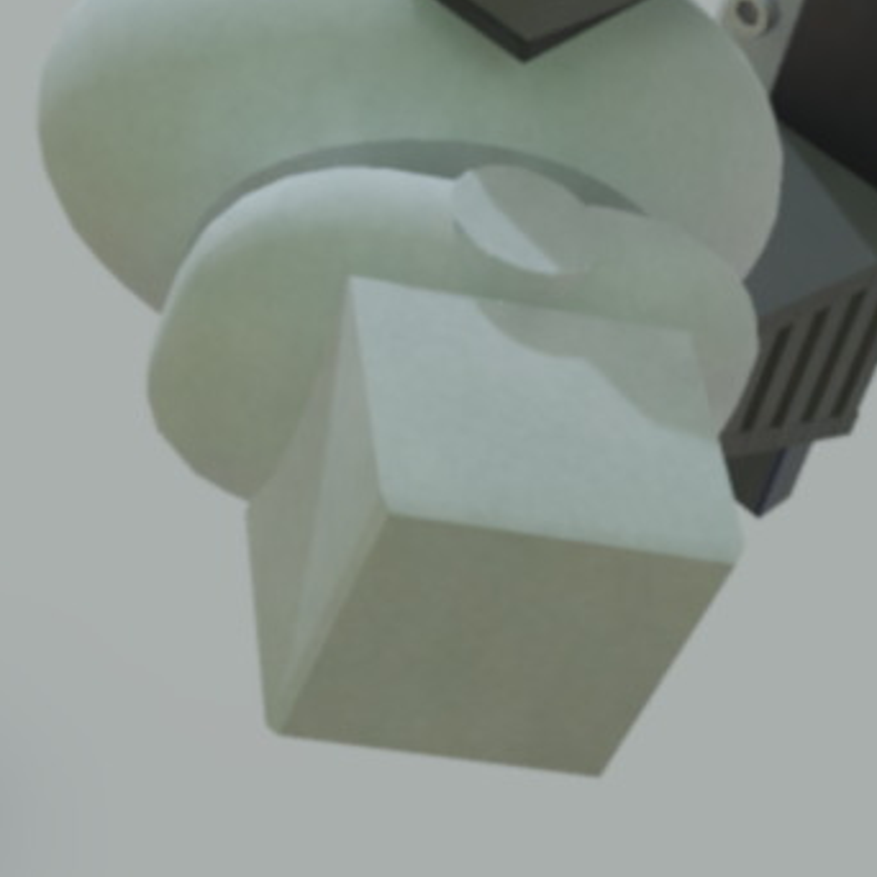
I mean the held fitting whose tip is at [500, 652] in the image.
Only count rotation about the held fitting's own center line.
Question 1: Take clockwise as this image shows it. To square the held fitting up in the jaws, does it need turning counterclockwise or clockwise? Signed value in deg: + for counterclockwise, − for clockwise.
8
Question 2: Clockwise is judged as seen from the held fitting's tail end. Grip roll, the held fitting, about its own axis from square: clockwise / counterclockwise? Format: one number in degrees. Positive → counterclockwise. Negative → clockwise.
8
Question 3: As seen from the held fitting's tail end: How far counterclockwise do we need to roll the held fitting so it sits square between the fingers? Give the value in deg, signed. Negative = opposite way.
-8
